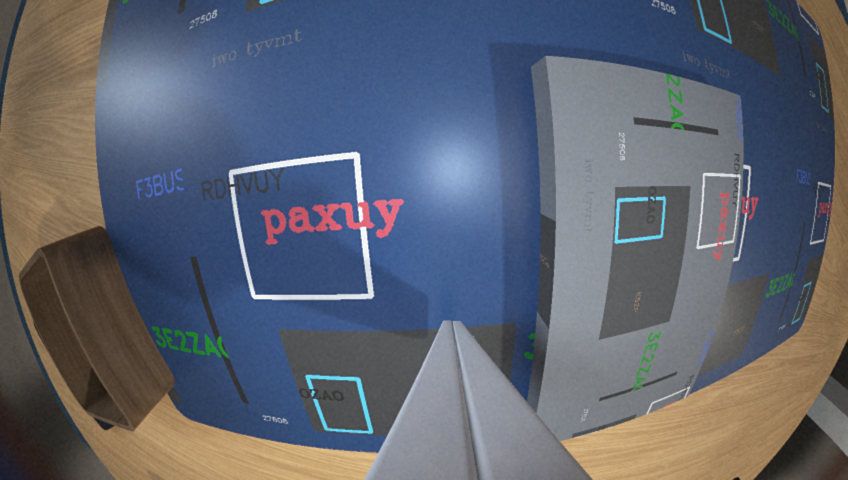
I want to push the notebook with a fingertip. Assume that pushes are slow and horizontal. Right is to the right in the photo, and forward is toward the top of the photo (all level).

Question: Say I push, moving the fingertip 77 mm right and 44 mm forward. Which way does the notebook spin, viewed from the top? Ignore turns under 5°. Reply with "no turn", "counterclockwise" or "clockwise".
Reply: clockwise

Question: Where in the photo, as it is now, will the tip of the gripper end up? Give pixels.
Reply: [662, 217]

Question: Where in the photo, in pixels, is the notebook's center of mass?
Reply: [653, 279]

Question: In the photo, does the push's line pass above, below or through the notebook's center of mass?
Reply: Above it
